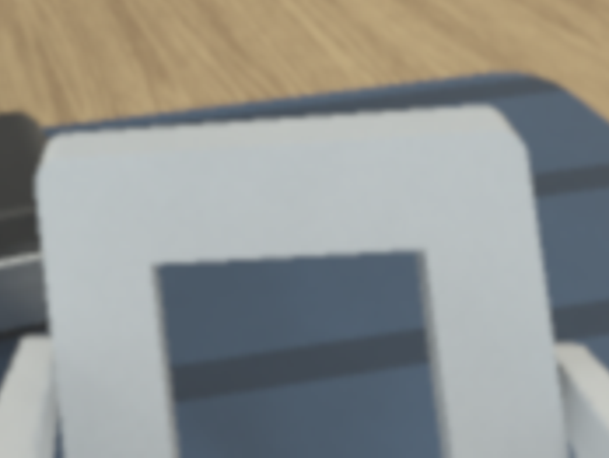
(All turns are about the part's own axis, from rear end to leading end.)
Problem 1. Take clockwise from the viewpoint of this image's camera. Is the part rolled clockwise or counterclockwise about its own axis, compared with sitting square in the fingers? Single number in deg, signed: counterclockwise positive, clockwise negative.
4
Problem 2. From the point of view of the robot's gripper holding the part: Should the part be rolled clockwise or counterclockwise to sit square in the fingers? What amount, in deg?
4 degrees clockwise
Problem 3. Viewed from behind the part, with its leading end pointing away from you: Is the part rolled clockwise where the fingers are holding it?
No
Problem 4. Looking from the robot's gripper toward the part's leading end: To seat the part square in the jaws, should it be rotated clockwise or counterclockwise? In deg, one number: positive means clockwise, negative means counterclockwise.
4
